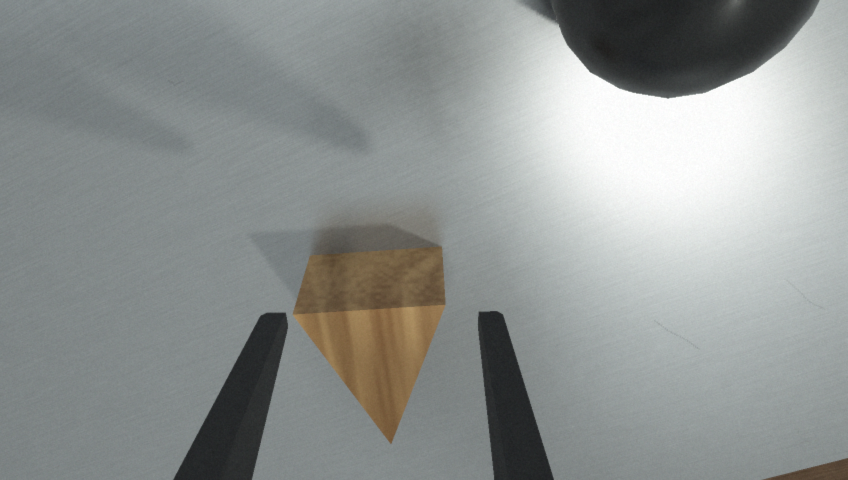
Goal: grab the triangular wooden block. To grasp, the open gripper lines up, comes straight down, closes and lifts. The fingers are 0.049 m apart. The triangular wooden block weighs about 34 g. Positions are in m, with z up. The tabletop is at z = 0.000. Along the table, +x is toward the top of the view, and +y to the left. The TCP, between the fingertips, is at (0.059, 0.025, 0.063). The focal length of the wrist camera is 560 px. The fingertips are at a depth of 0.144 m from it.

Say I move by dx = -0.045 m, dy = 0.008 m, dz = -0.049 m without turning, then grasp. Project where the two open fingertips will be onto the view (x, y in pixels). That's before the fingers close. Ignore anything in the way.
(307, 327) and (438, 326)

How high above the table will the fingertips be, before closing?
0.015 m

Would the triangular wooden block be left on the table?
No.
